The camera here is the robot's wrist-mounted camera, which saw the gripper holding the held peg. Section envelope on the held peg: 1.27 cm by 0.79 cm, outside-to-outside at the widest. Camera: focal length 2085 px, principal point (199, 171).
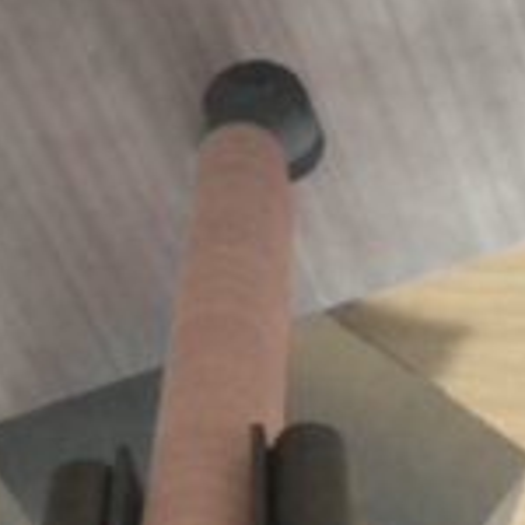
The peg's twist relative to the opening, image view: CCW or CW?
CW

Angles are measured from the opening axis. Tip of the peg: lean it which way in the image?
Left

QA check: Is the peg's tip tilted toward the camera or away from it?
The tip is tilted 9° away from the camera.

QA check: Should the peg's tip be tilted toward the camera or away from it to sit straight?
The tip should be tilted 9° toward the camera.

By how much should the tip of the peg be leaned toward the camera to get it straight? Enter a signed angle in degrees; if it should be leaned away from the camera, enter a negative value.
9°

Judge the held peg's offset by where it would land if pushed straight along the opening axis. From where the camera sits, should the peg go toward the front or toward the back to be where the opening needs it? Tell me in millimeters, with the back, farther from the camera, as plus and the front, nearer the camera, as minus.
-4.1 mm

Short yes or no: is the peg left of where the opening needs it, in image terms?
Yes
